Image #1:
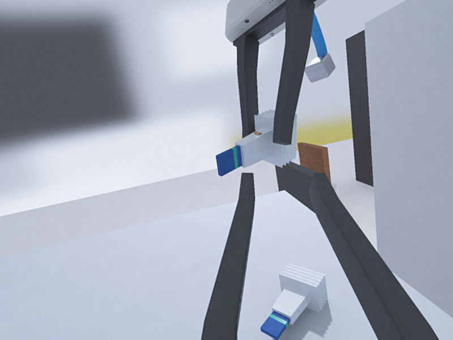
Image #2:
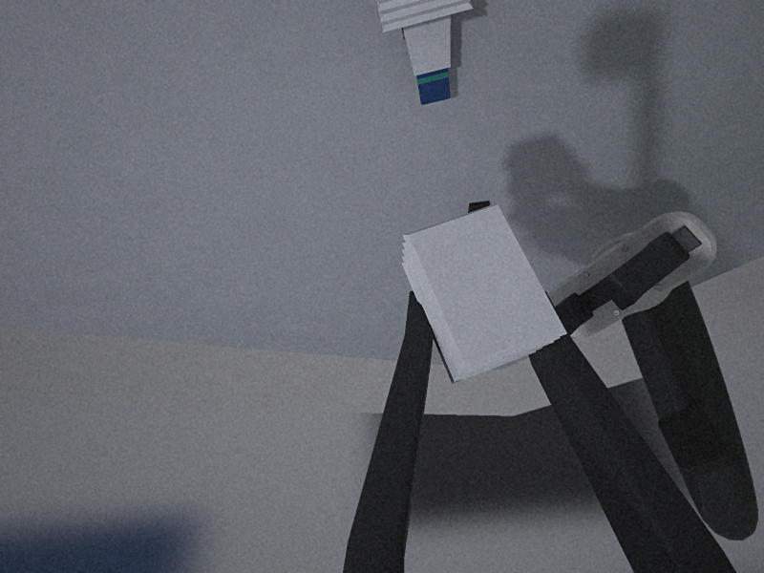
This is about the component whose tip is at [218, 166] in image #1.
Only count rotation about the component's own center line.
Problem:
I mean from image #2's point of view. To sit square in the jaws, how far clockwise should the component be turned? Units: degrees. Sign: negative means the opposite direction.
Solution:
21

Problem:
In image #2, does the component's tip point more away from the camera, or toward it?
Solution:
away
